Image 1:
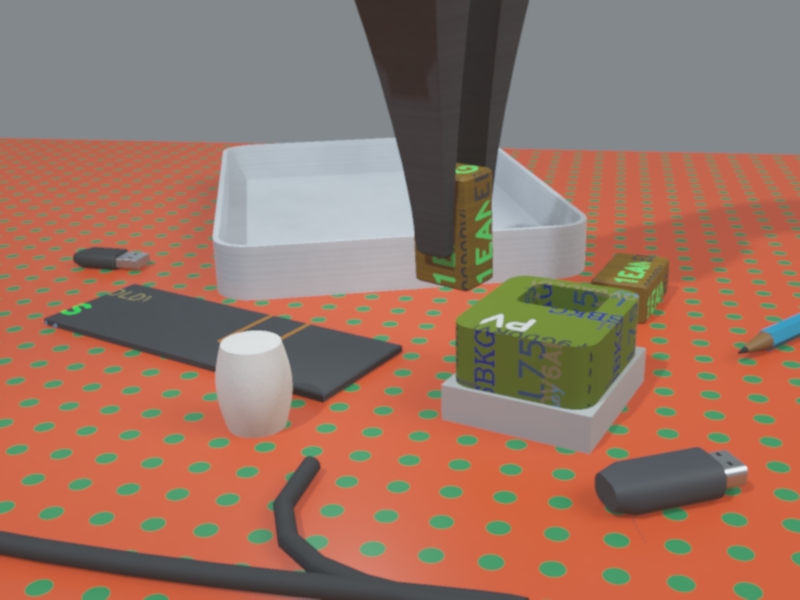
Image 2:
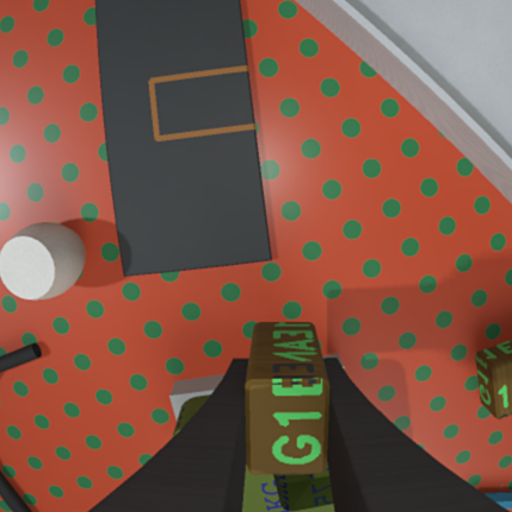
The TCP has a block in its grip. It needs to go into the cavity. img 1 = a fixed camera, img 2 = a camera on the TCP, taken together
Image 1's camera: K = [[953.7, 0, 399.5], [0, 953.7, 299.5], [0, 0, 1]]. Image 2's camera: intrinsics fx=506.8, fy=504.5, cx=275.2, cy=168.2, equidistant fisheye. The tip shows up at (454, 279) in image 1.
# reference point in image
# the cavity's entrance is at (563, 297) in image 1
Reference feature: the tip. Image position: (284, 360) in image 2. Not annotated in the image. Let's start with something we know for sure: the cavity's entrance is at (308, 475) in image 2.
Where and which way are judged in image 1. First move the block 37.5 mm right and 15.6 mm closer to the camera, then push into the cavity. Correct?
Not yet. Swing the block's back end 2 degrees farther from the camera, pivoting on its tip. Roll it 10 degrees counterclockwise, as seen from its back end. Then make that move, and push it straight in.
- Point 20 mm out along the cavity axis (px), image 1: (565, 240)
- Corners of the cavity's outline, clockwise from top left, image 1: (513, 301), (536, 282), (612, 294), (593, 314)
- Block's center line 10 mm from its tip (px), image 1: (453, 252)
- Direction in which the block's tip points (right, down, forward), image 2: [0.00, 0.00, 1.00]
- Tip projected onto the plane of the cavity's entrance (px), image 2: (283, 360)
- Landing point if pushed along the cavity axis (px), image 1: (454, 280)
